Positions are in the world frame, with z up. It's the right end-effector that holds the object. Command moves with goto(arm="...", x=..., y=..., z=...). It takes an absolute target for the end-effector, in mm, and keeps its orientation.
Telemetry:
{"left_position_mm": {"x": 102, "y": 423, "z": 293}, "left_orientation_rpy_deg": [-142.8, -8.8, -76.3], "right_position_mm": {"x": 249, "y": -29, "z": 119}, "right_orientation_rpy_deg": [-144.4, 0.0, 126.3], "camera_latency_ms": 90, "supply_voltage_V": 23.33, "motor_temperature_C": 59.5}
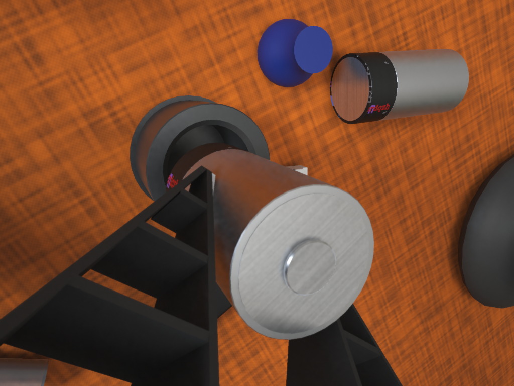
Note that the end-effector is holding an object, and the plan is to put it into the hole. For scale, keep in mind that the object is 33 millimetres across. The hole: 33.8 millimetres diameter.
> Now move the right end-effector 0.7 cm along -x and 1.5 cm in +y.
goto(arm="right", x=242, y=-14, z=119)

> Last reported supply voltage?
23.33 V
